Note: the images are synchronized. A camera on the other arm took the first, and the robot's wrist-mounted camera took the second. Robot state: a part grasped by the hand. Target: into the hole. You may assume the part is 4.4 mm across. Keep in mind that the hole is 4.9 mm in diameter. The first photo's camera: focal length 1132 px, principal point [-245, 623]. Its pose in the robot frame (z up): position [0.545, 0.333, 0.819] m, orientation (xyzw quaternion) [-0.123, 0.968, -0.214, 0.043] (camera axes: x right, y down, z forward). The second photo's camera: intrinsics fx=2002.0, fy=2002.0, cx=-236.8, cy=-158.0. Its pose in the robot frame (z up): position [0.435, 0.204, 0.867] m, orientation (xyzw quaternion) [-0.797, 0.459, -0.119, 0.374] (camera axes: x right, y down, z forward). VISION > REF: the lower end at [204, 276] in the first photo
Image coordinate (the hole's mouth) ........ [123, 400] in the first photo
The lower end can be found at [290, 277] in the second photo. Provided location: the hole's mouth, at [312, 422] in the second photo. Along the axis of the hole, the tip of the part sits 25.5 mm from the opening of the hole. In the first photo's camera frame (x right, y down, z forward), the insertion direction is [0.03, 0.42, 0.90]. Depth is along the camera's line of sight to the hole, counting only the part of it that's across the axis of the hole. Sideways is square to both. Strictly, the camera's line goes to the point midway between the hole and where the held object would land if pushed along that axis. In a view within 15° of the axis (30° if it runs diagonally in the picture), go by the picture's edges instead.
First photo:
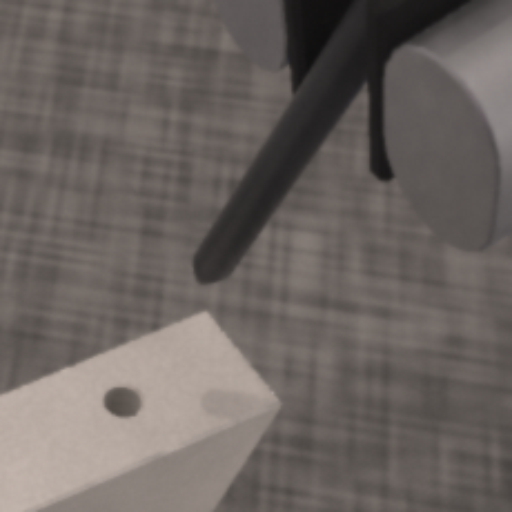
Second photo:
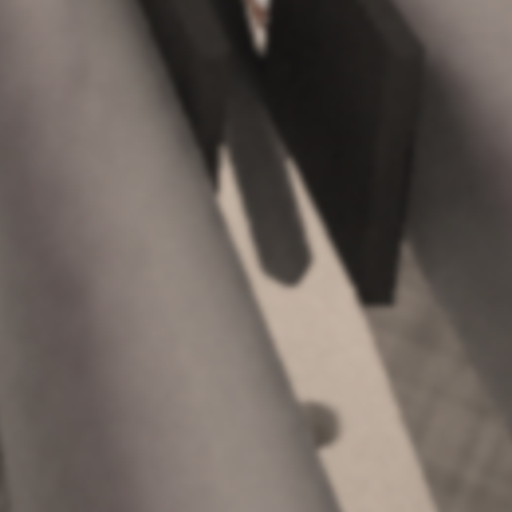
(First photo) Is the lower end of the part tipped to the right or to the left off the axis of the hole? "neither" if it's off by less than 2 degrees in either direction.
Left
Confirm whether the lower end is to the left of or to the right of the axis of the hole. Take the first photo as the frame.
Right
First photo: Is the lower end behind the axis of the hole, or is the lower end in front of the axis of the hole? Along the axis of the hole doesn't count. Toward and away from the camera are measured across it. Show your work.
The first photo: lower end at [204, 276], hole at [123, 400]
The second photo: lower end at [290, 277], hole at [312, 422]
Let g be the gap along the axis, d the offset away from the first photo's camera, and s the offset to the right in the first photo
s ≈ 2.7 mm
In the first photo it looks 14.9 mm out along the axis: 0.63 g + 0.78 d - 0.01 s = 14.9
In the second photo it looks 11.1 mm out along the axis: 0.49 g - 0.46 d - 0.74 s = 11.1
Solving: g = 25.4 mm, d = -1.4 mm
Answer: In front
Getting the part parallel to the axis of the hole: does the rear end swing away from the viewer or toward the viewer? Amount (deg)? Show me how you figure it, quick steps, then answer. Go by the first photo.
Lower end at [204, 276]
30 mm back along its center line: [337, 77]
If it were straight, that would be at [320, 28]
The difference has a component of 37.2 px toward the viewer
At about 8.17 px/mm, that's 37.2 / 8.17 = 4.6 mm
Its rear end leans asin(4.6 / 30) = 9° that way, so its lower end points away from the viewer
Answer: Away, 9 degrees
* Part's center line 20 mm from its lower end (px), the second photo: [249, 127]
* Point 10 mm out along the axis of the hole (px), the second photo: [316, 364]
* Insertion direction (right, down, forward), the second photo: [0.15, 0.71, 0.69]
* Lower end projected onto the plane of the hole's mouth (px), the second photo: [282, 433]
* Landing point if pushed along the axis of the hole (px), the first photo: [139, 415]
